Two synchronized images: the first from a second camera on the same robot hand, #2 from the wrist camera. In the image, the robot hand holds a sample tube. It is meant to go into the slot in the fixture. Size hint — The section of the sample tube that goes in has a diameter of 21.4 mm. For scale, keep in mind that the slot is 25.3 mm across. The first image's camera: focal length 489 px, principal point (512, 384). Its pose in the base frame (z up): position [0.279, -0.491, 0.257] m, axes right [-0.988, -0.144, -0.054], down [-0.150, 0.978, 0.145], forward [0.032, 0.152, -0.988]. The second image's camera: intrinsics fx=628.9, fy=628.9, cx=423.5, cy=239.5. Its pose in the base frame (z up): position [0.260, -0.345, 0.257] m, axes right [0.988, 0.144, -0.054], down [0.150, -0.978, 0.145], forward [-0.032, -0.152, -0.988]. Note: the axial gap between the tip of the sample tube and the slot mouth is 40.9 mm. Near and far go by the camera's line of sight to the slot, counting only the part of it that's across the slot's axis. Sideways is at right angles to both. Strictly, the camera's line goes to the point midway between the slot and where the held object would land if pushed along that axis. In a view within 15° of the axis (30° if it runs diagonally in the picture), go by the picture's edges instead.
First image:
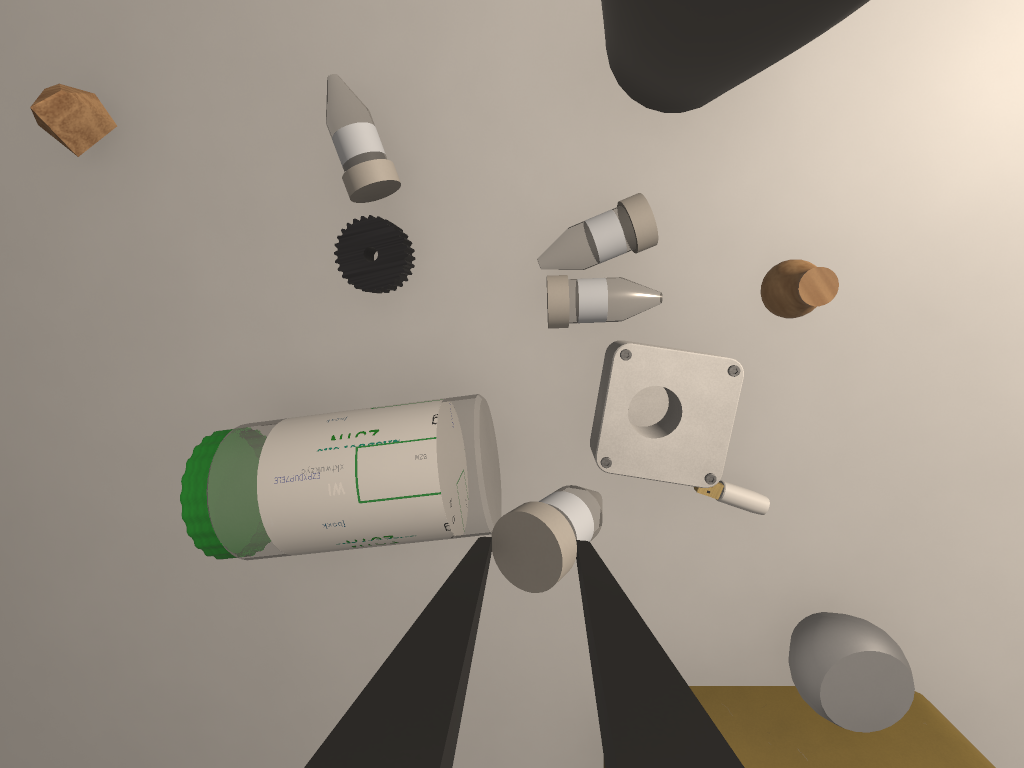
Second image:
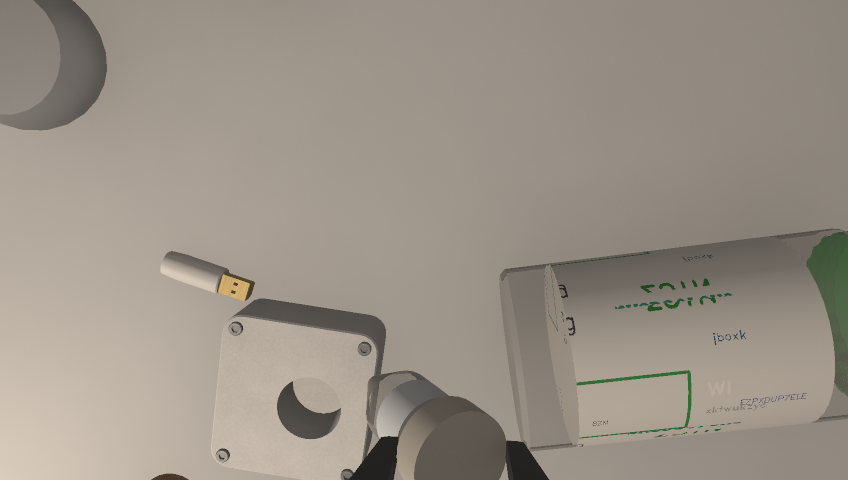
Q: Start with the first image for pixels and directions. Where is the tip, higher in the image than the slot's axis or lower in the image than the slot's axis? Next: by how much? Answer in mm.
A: 26.8 mm lower

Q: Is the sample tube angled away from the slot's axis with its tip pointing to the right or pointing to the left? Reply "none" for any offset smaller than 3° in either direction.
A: right

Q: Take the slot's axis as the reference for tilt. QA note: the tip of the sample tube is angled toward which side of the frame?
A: Right

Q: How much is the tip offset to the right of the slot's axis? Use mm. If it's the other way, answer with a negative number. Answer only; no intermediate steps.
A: -31.7

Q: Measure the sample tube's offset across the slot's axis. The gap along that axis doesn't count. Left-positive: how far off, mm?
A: 31.7 mm

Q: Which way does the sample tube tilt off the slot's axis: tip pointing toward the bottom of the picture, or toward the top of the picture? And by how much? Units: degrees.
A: 1° down
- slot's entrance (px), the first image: (655, 412)
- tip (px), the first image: (595, 497)
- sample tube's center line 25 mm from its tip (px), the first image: (568, 518)
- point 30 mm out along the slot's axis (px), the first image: (672, 427)
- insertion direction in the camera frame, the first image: [0.05, -0.15, 0.99]
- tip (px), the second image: (375, 383)
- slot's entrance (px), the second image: (308, 408)
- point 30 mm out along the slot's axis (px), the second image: (288, 444)
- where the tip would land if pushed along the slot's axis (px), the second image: (389, 343)
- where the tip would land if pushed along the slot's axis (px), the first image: (586, 466)

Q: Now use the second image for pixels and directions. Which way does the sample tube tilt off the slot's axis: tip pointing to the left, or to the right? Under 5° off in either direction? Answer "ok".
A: left

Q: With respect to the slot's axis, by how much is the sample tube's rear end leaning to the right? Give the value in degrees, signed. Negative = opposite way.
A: 27

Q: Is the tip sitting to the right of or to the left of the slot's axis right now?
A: right
